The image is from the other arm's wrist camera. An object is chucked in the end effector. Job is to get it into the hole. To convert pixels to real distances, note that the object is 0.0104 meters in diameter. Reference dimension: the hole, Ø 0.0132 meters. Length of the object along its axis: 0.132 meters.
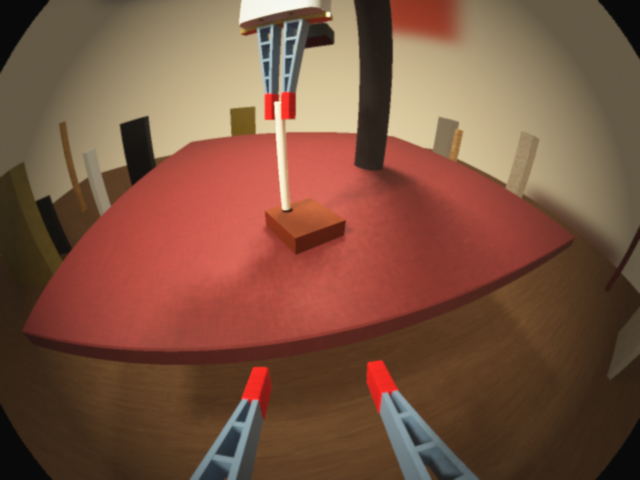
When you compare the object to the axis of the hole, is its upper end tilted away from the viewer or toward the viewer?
Toward
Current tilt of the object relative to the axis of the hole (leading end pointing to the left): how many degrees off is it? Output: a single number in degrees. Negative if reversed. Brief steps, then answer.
Leading end at [286, 208]
50 mm back along its center line: [283, 171]
If it were straight, that would be at [285, 170]
The difference has a component of 2.0 px to the left
At about 0.85 px/mm, that's 2.0 / 0.85 = 2.4 mm
Its upper end leans asin(2.4 / 50) = 3° that way, so its leading end points to the right
Answer: -3
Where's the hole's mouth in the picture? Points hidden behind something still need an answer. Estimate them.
[287, 209]
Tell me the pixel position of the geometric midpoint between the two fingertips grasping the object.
[280, 119]
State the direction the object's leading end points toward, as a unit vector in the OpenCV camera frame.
[-0.02, 0.77, 0.64]
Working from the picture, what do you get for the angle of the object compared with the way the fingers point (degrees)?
9
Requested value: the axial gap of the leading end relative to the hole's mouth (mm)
1.8
